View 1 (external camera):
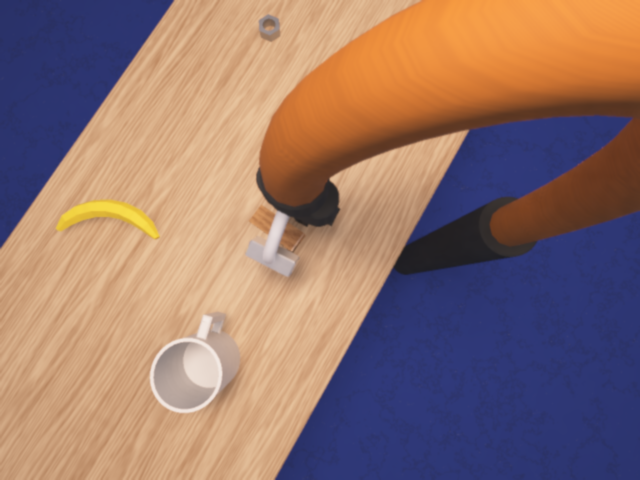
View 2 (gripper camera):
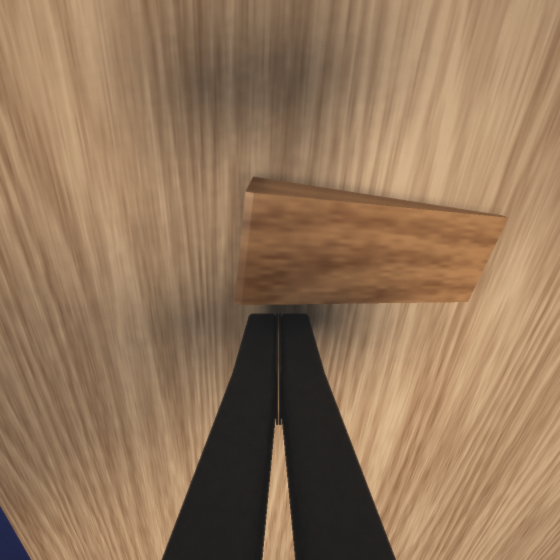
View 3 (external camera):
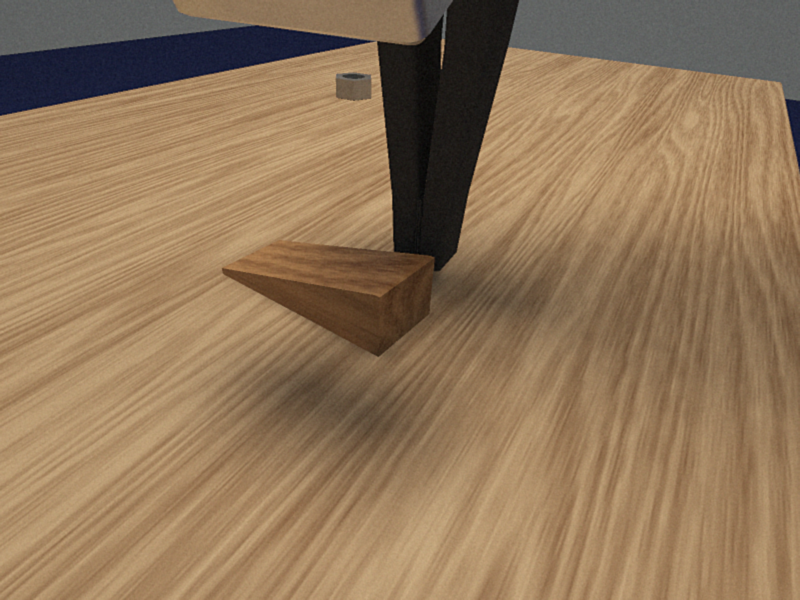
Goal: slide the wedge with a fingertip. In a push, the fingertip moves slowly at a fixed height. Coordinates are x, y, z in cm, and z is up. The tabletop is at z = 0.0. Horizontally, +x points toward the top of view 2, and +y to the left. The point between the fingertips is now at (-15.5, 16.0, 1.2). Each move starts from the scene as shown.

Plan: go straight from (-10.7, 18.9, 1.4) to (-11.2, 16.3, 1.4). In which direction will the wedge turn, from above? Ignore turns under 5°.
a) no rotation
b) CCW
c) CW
a

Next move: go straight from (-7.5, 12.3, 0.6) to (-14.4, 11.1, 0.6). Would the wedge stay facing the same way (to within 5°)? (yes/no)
no

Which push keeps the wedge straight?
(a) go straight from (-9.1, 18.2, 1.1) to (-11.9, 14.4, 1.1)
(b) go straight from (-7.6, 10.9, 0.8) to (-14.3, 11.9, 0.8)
(a)

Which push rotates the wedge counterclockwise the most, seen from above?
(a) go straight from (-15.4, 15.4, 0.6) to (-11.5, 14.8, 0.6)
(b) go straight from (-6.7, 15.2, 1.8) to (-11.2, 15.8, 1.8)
(b)
